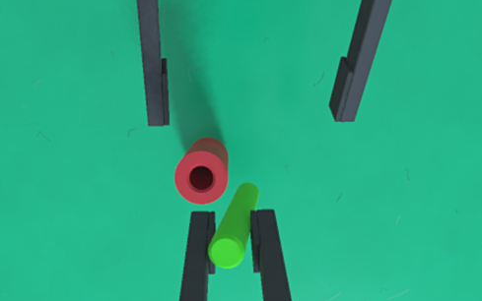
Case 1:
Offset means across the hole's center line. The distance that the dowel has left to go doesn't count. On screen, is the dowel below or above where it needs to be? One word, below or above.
below
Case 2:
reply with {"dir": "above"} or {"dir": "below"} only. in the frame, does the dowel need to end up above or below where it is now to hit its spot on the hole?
{"dir": "above"}
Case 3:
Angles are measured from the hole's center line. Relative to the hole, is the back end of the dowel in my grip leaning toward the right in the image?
No
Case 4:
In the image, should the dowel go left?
Yes
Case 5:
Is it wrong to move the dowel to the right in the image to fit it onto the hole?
Yes
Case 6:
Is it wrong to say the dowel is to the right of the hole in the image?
No
